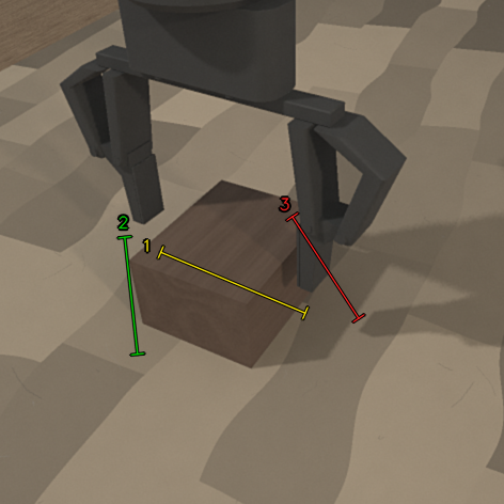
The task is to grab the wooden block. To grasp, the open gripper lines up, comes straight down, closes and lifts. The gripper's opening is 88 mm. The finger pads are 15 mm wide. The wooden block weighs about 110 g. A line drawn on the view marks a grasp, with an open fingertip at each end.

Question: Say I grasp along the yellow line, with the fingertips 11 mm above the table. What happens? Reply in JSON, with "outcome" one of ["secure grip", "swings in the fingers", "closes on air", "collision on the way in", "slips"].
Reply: {"outcome": "secure grip"}
